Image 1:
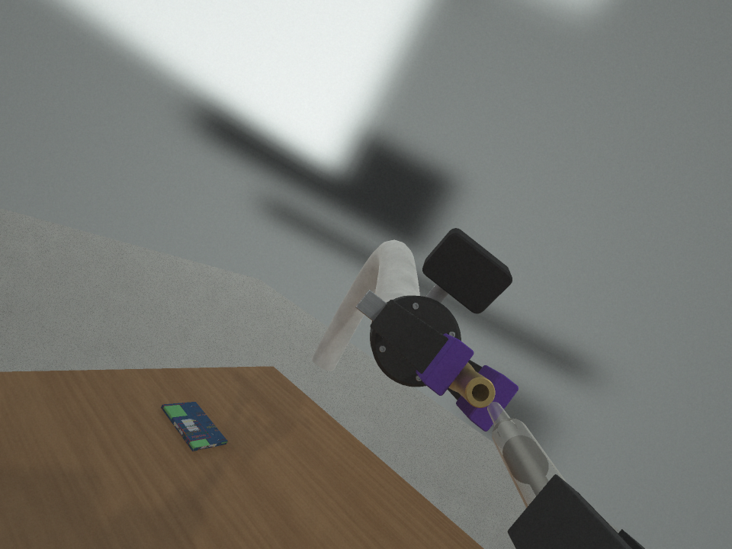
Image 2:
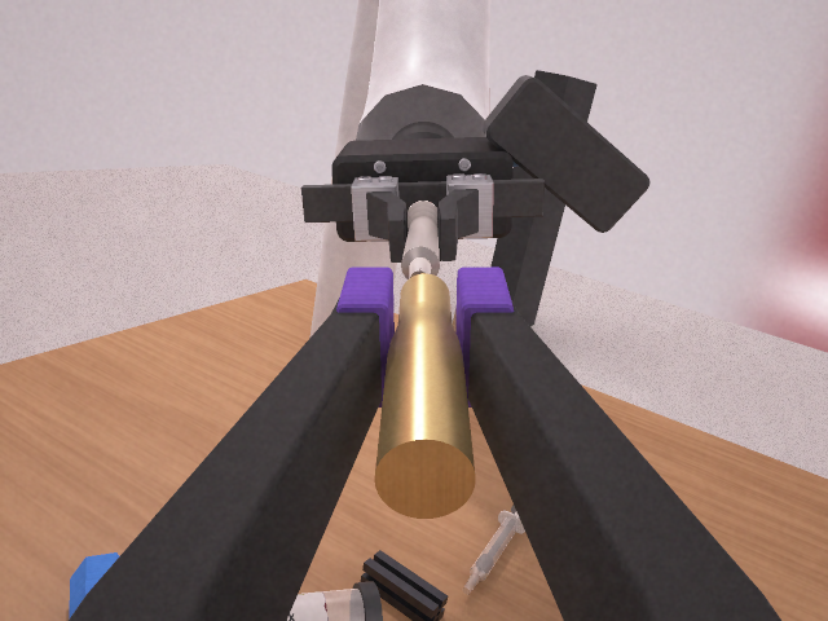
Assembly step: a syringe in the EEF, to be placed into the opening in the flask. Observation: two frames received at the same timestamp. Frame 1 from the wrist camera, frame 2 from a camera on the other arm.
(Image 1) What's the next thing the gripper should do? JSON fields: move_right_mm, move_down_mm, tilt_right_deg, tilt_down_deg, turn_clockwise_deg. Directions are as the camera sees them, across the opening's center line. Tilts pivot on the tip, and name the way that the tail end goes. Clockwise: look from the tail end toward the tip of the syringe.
{"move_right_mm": -0.4, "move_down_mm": -1.9, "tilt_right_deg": 7, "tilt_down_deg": -7, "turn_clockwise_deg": 0}
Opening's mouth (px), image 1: (480, 392)
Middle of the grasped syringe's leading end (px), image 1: (494, 408)
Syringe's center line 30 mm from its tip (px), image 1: (526, 462)
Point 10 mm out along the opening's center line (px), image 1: (490, 401)
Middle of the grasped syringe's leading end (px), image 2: (419, 280)
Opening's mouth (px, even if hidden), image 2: (425, 295)
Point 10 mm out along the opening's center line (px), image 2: (425, 278)
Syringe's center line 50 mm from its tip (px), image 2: (422, 244)
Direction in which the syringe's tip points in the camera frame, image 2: [-0.01, 0.28, -0.96]
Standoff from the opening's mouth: 12.1 mm
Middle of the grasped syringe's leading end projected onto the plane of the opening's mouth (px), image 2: (418, 300)
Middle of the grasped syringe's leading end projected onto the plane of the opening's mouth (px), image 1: (481, 397)

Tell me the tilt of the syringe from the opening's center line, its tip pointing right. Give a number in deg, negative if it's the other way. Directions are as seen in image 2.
-0.7

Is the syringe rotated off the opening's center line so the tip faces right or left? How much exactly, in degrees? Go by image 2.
Left, 0.7°
